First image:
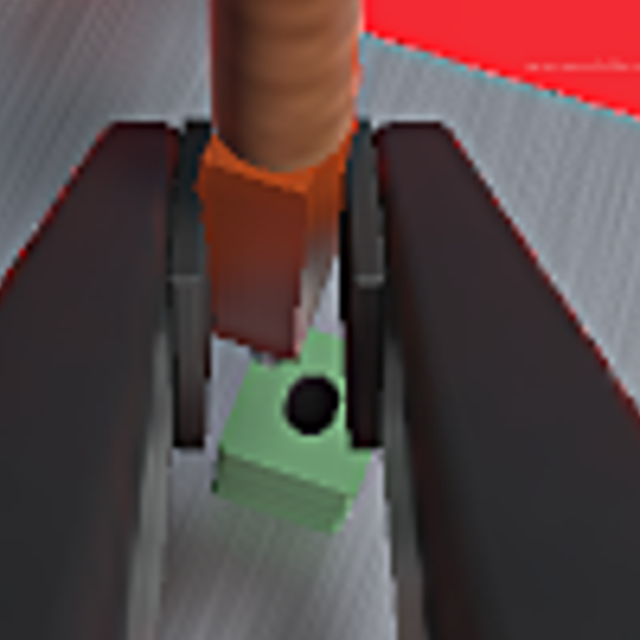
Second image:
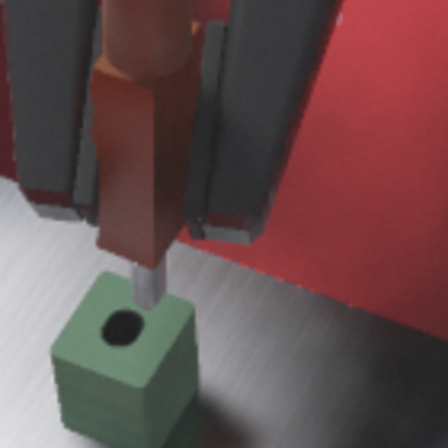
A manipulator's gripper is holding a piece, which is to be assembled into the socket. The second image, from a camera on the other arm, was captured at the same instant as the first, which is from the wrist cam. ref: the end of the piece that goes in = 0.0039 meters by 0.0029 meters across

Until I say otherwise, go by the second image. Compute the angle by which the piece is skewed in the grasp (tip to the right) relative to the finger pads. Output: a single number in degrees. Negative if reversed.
1
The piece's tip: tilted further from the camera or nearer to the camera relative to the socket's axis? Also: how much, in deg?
1° further
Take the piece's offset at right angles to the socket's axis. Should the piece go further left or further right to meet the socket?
left
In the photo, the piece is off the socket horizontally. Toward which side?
The right side
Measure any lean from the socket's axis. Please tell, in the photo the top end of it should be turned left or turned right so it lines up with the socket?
left
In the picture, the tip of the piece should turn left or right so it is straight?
right
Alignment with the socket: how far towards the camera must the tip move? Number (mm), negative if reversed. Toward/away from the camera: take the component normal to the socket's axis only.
-2.4
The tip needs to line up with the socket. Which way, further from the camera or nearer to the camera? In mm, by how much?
2.4 mm further
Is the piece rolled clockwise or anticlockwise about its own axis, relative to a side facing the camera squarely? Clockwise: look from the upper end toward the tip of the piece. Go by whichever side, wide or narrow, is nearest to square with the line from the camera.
Clockwise
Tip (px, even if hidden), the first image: [273, 348]
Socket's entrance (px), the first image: [312, 404]
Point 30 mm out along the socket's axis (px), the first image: [364, 233]
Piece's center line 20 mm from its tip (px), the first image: [277, 225]
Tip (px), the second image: [149, 300]
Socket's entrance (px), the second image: [122, 328]
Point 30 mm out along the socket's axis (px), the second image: [95, 112]
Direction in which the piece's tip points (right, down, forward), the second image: [-0.07, 0.54, 0.84]
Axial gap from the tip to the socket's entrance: 6.9 mm
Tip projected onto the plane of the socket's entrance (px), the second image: [153, 344]
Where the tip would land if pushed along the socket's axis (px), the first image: [266, 381]
